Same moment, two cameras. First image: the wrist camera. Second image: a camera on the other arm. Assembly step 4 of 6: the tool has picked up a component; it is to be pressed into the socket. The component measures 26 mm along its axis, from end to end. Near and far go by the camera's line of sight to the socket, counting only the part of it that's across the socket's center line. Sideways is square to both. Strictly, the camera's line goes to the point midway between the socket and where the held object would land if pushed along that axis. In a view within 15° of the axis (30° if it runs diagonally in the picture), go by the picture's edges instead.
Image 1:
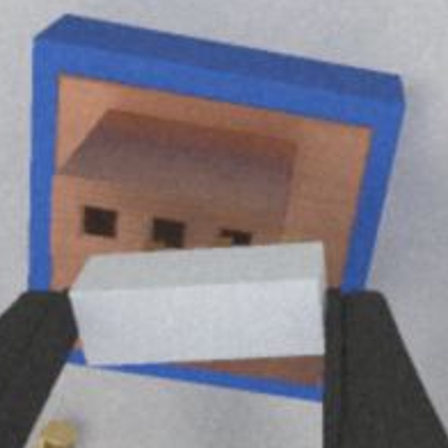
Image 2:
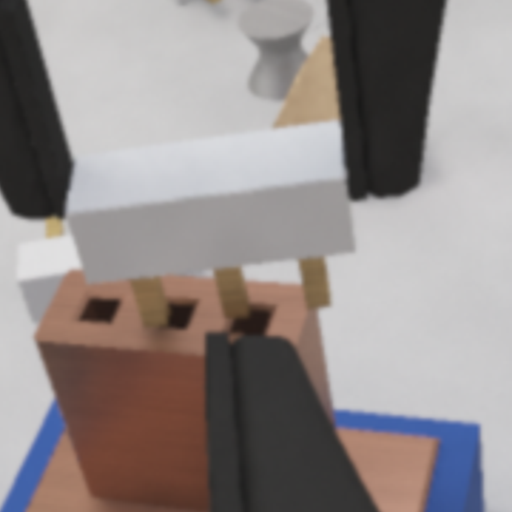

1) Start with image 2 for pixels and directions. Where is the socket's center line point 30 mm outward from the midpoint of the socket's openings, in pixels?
[130, 150]
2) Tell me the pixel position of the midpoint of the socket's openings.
[172, 312]
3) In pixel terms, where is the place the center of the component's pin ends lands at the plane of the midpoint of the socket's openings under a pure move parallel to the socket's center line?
[238, 316]
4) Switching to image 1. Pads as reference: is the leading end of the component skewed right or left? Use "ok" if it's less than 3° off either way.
ok
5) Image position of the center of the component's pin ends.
[223, 247]
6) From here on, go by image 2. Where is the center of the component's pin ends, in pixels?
[236, 309]
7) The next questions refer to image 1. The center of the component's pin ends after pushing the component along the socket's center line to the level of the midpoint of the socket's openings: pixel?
[224, 243]
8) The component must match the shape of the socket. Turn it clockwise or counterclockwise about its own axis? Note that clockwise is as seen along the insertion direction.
Clockwise
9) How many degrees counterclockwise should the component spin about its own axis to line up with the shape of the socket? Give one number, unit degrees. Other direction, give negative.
-14.7
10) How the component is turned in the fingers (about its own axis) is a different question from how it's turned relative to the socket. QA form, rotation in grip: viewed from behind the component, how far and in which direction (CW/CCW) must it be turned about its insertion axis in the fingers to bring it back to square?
4.3° CW
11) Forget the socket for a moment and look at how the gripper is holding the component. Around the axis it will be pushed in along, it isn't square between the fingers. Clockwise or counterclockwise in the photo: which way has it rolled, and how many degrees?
counterclockwise, 4.3 degrees
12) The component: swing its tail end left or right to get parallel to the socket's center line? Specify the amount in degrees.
0.6° right
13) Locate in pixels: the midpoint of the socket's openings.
[166, 235]
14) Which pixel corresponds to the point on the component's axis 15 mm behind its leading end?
[210, 288]
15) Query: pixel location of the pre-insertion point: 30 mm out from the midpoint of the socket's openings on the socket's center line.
[129, 324]
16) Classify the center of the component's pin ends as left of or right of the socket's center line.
Right
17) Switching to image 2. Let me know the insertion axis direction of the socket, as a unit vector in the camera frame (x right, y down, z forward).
[0.19, 0.72, 0.66]
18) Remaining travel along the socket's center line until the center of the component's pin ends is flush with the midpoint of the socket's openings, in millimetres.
1.4 mm
